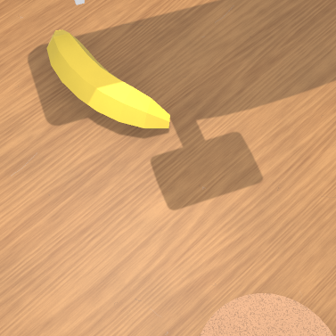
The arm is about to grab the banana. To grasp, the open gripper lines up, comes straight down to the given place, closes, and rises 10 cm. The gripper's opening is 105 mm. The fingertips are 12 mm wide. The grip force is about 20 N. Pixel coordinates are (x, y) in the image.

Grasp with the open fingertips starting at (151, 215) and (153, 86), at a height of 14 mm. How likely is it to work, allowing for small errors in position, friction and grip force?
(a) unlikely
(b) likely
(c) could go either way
a
